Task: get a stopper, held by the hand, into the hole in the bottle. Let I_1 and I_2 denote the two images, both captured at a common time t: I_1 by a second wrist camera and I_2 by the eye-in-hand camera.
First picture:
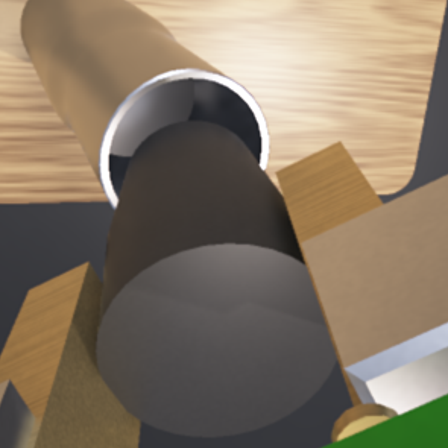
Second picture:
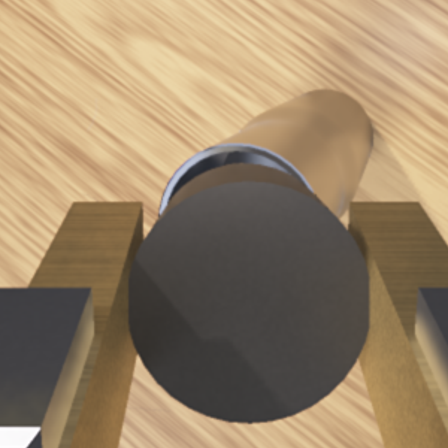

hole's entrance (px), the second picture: (237, 228)
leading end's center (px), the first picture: (190, 178)
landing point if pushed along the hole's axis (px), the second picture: (247, 219)
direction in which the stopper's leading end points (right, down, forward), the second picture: [0.00, -0.05, 1.00]
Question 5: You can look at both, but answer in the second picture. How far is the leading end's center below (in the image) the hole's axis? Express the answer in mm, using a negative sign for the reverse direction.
-1.9
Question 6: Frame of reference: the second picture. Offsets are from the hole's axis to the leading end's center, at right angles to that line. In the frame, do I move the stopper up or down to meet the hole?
down
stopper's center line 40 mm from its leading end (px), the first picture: (216, 325)
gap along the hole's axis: 4.8 mm
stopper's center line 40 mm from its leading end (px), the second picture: (248, 293)
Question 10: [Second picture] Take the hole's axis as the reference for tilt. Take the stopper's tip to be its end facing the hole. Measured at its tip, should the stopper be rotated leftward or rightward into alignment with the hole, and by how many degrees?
Rightward, 15°
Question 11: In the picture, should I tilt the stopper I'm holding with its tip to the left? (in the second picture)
No
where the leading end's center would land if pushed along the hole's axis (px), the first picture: (183, 170)
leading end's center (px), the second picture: (242, 225)
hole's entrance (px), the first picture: (187, 156)
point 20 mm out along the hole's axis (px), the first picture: (223, 196)
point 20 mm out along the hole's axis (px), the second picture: (210, 256)
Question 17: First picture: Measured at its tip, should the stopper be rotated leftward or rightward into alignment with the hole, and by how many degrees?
Leftward, 12°
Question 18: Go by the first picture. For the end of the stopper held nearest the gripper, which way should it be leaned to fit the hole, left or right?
right
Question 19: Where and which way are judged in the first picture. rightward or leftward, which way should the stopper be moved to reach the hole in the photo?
rightward
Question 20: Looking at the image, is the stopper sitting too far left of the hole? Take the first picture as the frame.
Yes
